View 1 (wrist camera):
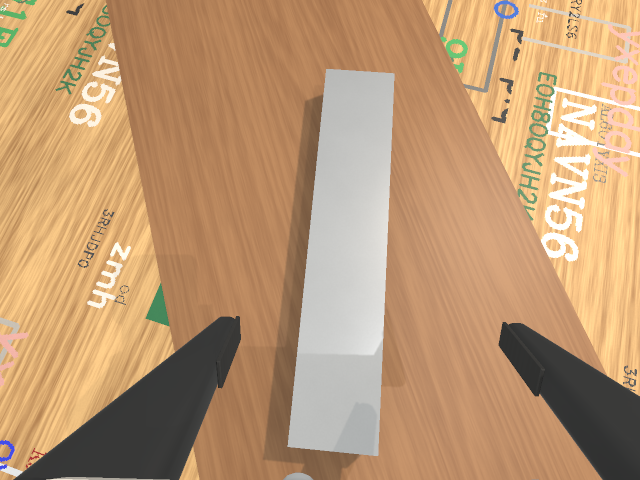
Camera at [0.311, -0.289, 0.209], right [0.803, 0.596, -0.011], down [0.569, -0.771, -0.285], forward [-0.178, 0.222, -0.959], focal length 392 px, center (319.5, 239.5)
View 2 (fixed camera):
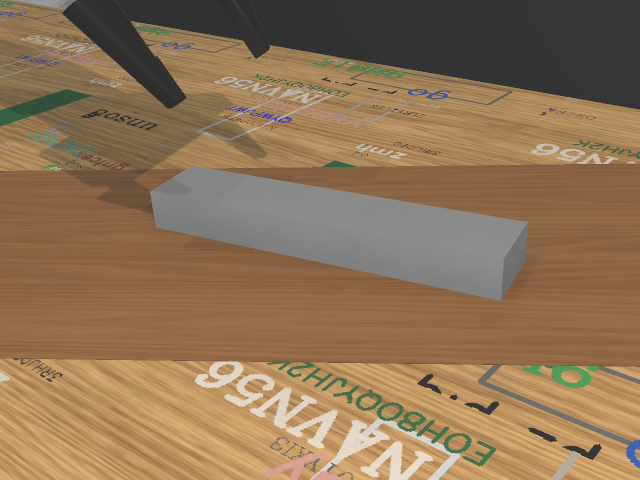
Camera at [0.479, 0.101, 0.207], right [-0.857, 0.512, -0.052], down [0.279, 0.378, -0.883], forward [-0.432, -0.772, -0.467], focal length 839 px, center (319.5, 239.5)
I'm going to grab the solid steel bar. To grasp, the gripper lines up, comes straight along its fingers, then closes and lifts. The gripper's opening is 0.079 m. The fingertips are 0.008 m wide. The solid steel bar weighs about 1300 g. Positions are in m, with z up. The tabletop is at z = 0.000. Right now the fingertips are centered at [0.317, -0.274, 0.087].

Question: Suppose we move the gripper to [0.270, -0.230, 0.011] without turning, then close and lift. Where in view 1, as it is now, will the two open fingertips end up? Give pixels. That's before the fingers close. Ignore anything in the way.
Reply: [255, 216] and [403, 218]

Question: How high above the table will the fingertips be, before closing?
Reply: 0.011 m

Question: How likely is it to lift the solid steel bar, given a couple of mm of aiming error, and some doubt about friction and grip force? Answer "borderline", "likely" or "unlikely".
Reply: borderline
